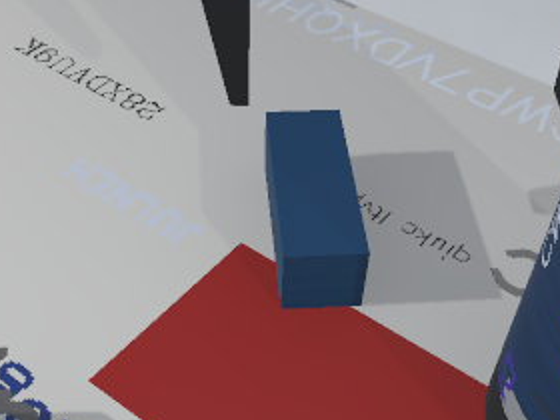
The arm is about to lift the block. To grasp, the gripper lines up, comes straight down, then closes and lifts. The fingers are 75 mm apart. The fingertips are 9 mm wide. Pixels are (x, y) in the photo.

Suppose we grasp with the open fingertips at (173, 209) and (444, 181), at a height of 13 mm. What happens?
It's held firmly, and lifts cleanly.
